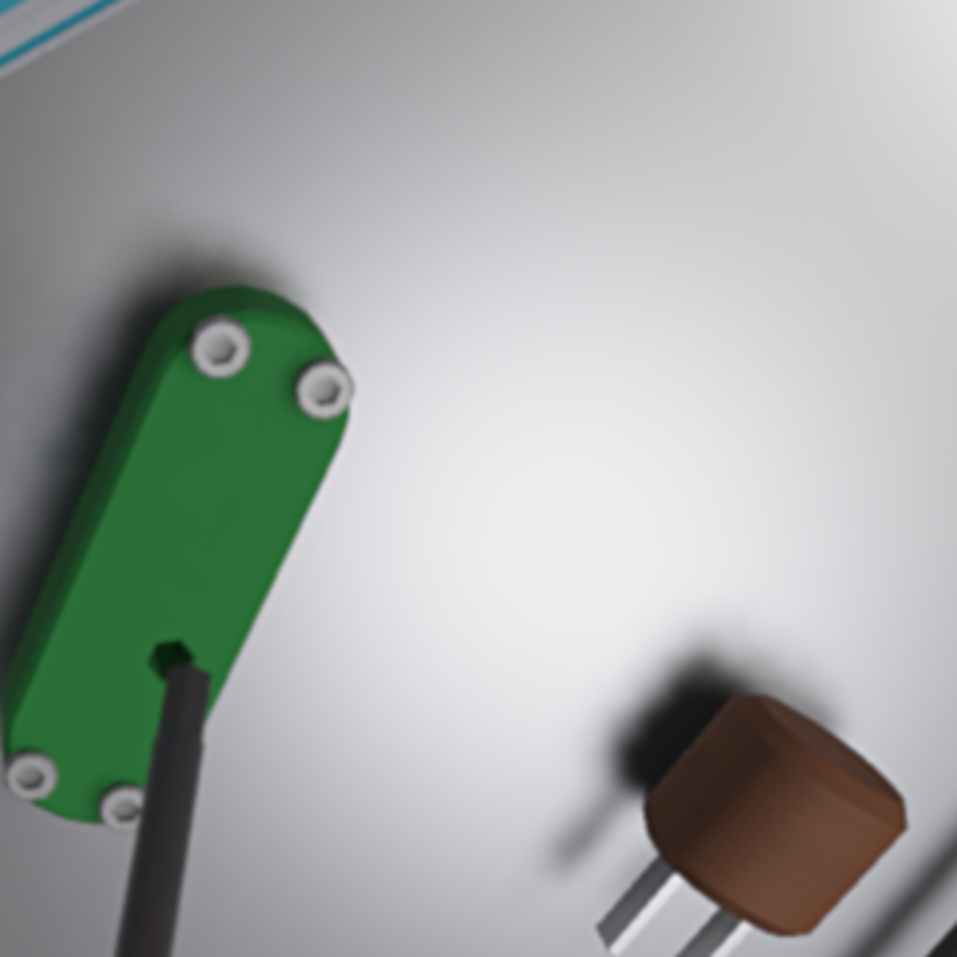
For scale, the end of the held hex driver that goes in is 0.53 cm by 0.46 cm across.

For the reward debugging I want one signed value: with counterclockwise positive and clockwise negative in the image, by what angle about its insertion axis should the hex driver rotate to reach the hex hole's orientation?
-21°
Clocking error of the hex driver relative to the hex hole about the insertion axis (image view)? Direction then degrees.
CCW 21 deg
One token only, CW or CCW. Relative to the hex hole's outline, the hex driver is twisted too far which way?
CCW
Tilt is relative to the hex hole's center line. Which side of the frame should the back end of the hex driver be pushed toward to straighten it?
Right
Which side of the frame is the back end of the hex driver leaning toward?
Left
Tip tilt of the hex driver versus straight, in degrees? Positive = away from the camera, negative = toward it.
-15°
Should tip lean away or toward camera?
away
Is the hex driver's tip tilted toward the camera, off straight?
Yes.
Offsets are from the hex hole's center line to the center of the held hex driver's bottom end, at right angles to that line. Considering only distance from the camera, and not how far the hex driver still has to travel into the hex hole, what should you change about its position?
Move it farther from the camera
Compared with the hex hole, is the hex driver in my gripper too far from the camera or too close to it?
It's too close to the camera.
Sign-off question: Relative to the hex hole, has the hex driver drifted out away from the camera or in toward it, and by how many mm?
In toward the camera, 12.7 mm
